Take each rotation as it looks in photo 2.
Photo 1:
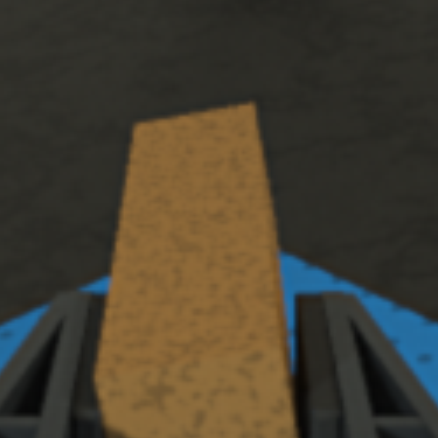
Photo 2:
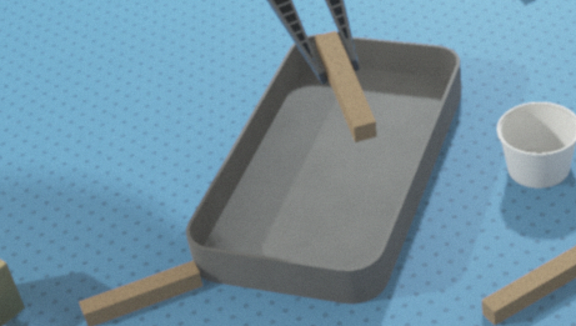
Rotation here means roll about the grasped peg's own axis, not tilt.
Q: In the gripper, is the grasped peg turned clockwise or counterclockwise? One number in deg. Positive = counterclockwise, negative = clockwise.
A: -10
